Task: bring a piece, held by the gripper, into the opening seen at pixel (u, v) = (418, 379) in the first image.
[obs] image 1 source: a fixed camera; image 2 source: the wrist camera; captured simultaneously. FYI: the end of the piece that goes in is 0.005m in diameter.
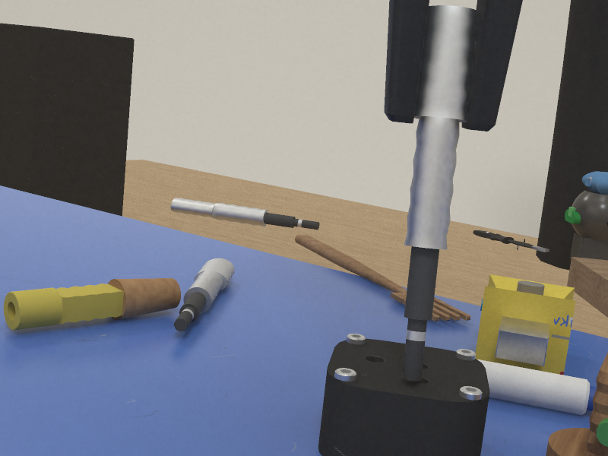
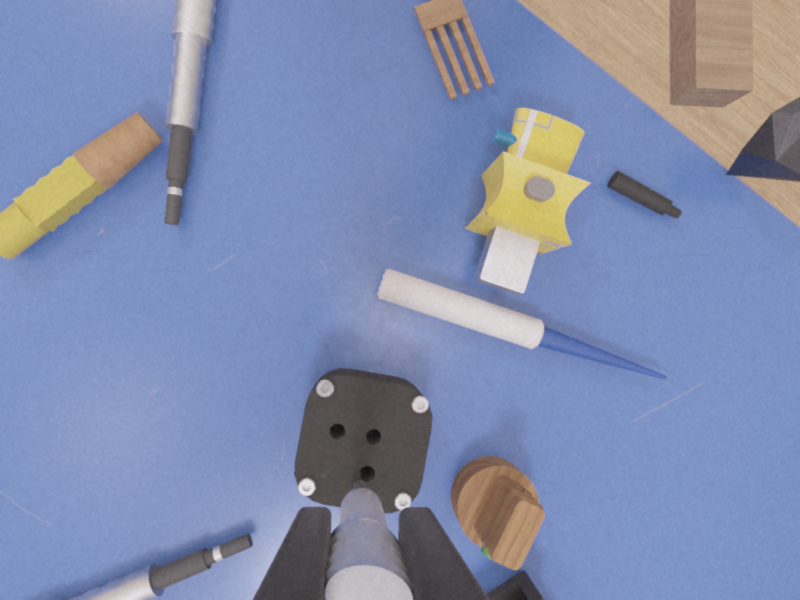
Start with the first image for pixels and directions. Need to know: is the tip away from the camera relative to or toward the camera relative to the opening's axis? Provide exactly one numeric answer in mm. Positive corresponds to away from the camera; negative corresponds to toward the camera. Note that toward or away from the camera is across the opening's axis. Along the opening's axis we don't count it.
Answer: -4.4
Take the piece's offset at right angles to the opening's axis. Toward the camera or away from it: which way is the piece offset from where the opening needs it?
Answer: Toward
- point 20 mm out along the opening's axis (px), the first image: (427, 307)
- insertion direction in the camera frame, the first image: [-0.10, 0.98, 0.18]
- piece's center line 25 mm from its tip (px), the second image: (360, 502)
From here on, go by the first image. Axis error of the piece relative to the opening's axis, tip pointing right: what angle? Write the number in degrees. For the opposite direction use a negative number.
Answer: 1
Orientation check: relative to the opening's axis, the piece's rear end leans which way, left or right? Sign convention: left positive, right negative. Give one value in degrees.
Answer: 1
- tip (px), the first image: (411, 379)
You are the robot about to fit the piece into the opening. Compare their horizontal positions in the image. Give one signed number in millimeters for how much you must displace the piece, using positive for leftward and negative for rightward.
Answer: -1.8 mm
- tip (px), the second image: (359, 487)
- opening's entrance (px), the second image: (367, 474)
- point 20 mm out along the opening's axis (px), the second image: (368, 494)
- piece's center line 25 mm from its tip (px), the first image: (421, 284)
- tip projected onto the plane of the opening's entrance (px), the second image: (359, 486)
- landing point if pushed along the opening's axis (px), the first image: (410, 383)
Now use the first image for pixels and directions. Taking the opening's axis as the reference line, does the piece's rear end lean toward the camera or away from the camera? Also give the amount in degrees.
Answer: 9 degrees away
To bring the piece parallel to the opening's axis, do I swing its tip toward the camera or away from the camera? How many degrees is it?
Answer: 9 degrees away
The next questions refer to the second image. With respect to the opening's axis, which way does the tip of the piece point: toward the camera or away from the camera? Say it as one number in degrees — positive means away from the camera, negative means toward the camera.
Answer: 9
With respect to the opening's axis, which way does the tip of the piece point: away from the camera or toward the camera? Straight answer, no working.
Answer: away
